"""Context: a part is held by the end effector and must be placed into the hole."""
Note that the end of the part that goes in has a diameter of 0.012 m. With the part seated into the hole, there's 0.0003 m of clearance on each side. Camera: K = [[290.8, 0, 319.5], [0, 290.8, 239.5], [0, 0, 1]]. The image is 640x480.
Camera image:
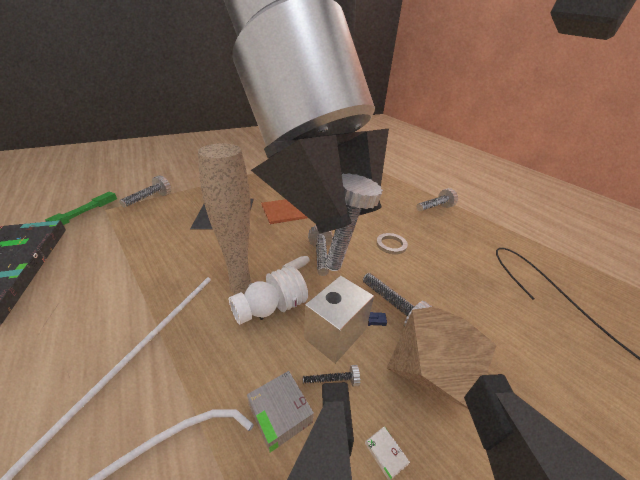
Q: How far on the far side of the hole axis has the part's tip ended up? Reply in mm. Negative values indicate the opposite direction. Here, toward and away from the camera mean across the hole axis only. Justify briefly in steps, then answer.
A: Tip at (332, 266), hole at (333, 297)
Gap along the axis ≈ 30.8 mm
Pushed straight in, it lands at (329, 295)
Its miss has a component of 1.9 px away from the camera
Scale that way ≈ 0.95 px/mm
Offset = 1.9 / 0.95 = 2.0 mm
Final answer: 2.0
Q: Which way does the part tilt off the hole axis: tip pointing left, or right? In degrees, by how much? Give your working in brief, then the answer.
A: Tip at (332, 266)
50 mm back along its center line: (352, 206)
If it were straight, that would be at (339, 205)
The difference has a component of 13.2 px right
At about 1.61 px/mm, that's 13.2 / 1.61 = 8.2 mm
Its rear end leans asin(8.2 / 50) = 9° that way, so its tip points left
Final answer: 9° left
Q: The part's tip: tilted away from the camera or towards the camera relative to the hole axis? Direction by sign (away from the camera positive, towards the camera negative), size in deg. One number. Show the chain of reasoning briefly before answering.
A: If it were straight, the part would be seen about 49° from end-on
It's seen about 51° from end-on
Its rear end leans 51 - 49 = 2° away from the camera, so its tip points towards the camera
Final answer: -2
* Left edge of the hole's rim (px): (325, 296)
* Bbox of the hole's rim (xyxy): [325, 291, 341, 304]
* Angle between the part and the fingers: 43°
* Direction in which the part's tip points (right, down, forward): [-0.22, 0.79, 0.57]
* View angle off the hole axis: 43°
